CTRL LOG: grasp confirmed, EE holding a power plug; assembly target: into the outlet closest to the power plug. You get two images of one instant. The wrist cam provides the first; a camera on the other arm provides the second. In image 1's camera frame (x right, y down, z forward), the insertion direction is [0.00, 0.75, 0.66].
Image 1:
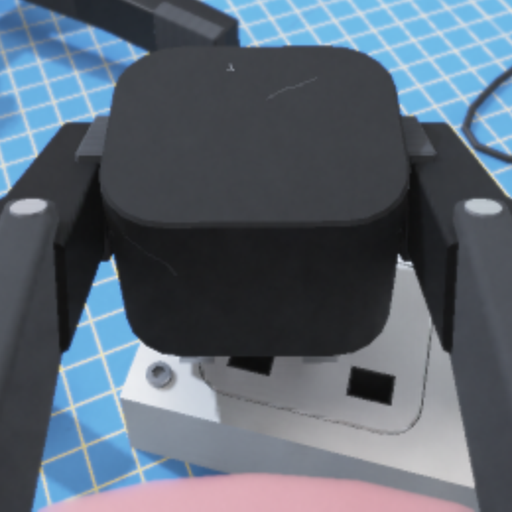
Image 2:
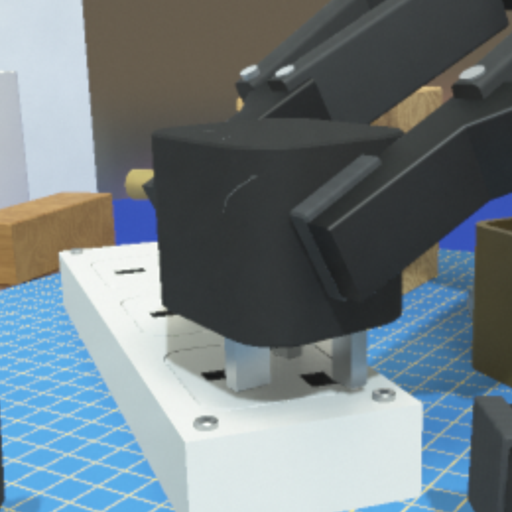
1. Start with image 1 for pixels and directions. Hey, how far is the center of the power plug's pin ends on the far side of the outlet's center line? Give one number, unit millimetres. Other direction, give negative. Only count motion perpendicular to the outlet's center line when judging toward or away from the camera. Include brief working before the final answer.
Image 1: leading end at (258, 308), outlet at (321, 325)
Image 2: leading end at (279, 378), outlet at (258, 369)
Let g be the gap along the axis, d the offset away from image 1's camera, and s the offset to the right in image 1
s ≈ -12.0 mm
In image 1 it looks 1.8 mm out along the axis: 0.52 g + 0.85 d + 0.06 s = 1.8
In image 2 it looks -2.1 mm out along the axis: 0.94 g - 0.16 d + 0.29 s = -2.1
Solving: g = 1.8 mm, d = 1.9 mm
=> 1.9
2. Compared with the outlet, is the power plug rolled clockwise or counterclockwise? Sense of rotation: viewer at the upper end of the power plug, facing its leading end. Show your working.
Across its leading end, its midline runs from (183, 308) to (333, 307)
Matched to the outlet, that would run from (187, 292) to (331, 324)
So it's rolled about 15° counterclockwise
=> Counterclockwise
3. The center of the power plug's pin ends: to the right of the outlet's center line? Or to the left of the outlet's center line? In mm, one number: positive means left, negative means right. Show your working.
Leading end at (258, 308), outlet at (321, 325)
Gap along the axis ≈ 1.8 mm
Pushed straight in, it lands at (258, 313)
Its miss has a component of 63.2 px left
Scale that way ≈ 5.27 px/mm
Offset = 63.2 / 5.27 = 12.0 mm
=> 12.0
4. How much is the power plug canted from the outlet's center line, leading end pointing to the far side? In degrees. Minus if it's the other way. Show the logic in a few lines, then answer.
Leading end at (258, 308)
50 mm back along its center line: (254, 127)
If it were straight, that would be at (258, 127)
The difference has a component of 0.4 px to the far side
At about 4.82 px/mm, that's 0.4 / 4.82 = 0.1 mm
Its upper end leans asin(0.1 / 50) = 0° that way
=> 0
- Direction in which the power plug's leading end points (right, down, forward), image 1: [0.01, 0.75, 0.66]
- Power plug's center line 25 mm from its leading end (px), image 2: (276, 260)
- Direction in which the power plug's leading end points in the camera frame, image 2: [0.04, 0.96, 0.29]
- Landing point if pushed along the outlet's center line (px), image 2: (279, 387)
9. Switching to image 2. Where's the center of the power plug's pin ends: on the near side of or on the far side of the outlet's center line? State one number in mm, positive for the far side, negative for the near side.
-11.3
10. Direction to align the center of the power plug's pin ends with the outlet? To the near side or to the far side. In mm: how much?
11.3 mm to the far side
